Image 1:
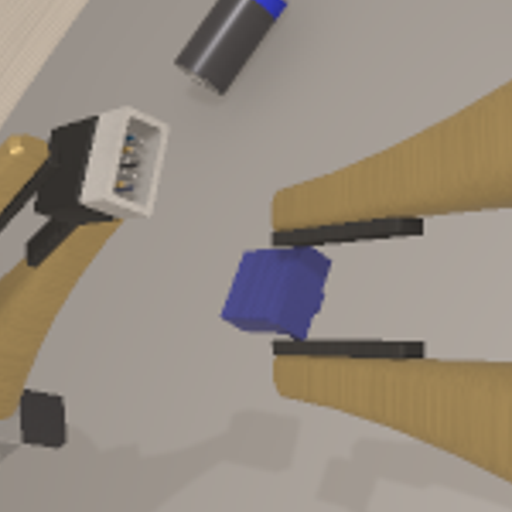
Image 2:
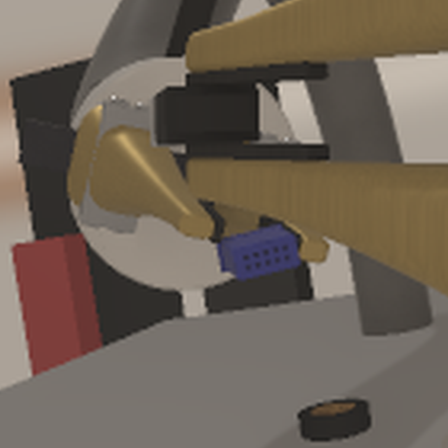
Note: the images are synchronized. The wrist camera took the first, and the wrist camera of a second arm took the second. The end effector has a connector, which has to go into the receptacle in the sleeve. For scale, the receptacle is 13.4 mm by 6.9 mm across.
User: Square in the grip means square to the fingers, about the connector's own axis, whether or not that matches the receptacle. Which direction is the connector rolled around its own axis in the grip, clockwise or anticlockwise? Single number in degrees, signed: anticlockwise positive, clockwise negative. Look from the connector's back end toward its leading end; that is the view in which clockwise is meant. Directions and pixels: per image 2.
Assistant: -25
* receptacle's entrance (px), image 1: (137, 161)
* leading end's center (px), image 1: (244, 291)
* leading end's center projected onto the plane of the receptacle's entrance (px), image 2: (267, 257)
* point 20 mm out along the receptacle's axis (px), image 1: (221, 144)
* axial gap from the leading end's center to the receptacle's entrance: 0.4 mm
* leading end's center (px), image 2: (266, 257)
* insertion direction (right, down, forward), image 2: [0.05, -0.01, -1.00]
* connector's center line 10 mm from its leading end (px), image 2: (255, 250)
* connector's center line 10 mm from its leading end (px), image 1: (283, 291)
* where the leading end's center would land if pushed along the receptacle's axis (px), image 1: (242, 291)
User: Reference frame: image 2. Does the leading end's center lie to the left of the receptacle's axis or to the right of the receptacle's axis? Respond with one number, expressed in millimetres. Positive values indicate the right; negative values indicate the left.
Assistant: 15.3
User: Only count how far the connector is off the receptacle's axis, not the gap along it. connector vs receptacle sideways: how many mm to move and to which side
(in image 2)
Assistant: 15.3 mm, left
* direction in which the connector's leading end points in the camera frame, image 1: [-0.62, -0.04, 0.79]
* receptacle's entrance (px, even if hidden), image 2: (190, 121)
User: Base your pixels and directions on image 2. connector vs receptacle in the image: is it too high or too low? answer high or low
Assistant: low
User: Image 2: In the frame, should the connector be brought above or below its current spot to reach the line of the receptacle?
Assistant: Above
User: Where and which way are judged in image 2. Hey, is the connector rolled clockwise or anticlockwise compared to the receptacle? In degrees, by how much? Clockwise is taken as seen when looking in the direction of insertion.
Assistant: 11° clockwise
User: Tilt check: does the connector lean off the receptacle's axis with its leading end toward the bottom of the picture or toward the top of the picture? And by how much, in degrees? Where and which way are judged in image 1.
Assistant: 1° up
